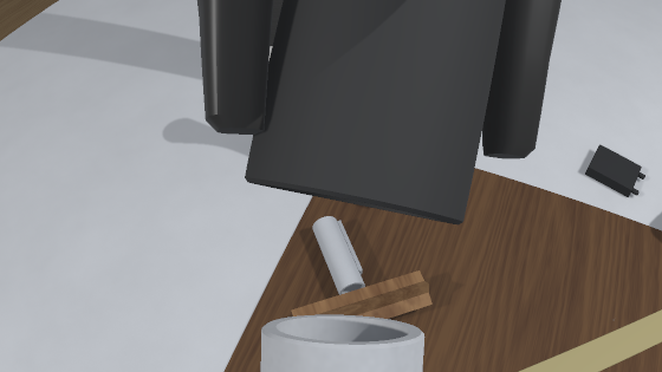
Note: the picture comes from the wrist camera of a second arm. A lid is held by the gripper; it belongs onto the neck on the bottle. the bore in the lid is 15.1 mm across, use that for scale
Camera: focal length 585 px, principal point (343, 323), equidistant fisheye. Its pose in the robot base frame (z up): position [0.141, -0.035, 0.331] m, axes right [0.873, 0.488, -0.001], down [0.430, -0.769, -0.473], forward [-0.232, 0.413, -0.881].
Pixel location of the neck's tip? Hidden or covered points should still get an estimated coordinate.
(343, 327)

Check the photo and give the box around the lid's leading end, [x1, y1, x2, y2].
[244, 181, 462, 225]

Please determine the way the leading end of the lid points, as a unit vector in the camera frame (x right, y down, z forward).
[-0.20, 0.96, 0.19]

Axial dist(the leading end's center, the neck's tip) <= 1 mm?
No

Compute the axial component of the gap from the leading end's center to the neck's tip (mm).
10.6

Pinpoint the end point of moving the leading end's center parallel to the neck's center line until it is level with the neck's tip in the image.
(348, 330)

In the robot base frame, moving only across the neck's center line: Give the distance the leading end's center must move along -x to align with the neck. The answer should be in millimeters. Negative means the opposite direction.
+0.8

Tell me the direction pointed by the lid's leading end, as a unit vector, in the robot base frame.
[0.20, -0.76, -0.62]

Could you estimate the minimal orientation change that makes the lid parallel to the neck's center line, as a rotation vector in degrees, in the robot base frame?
[2, -5, 7]

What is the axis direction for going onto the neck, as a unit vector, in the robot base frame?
[0.35, -0.70, -0.62]

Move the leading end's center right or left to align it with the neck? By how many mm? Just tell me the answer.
0.5 mm left

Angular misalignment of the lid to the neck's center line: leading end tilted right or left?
Left
